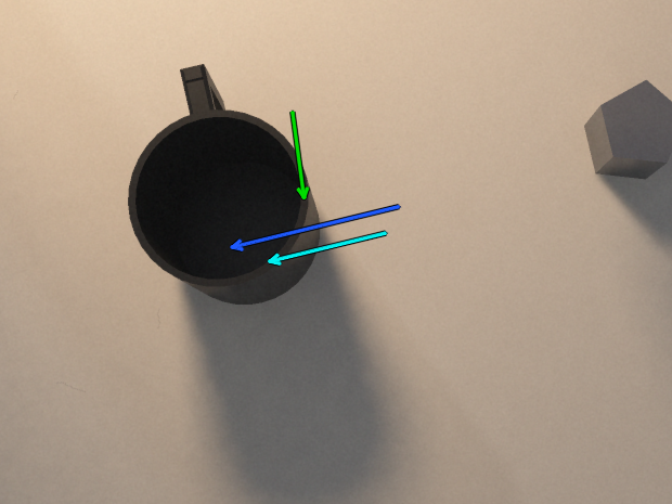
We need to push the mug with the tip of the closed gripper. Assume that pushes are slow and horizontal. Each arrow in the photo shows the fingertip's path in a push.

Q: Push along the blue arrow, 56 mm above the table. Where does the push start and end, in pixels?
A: From (398, 206) to (232, 247)

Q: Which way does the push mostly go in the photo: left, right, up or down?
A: left

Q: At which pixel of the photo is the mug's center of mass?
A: (232, 206)

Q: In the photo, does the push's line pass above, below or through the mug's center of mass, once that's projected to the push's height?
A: Below it

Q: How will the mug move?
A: It slides, and turns clockwise by about 35° (seen from above).
